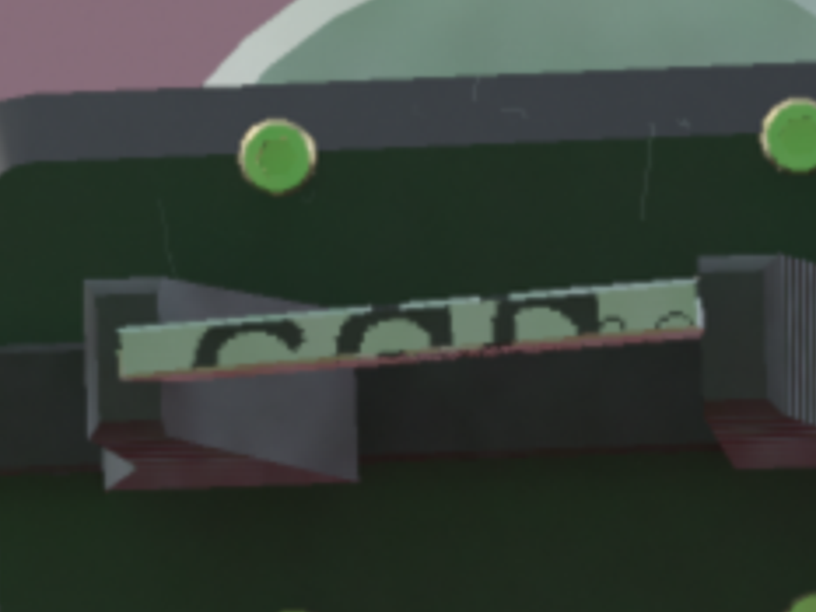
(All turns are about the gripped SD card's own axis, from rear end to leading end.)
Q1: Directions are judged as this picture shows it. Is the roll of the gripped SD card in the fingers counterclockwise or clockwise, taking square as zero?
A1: counterclockwise
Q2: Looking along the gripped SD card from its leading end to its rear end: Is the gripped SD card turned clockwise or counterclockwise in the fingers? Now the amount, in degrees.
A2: counterclockwise, 3°
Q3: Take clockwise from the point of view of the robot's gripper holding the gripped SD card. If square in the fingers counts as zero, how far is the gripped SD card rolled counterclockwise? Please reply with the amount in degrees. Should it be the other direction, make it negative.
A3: -3
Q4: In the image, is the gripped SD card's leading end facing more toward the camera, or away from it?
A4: toward
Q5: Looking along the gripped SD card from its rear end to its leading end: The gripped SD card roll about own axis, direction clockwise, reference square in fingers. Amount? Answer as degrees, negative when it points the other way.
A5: 3
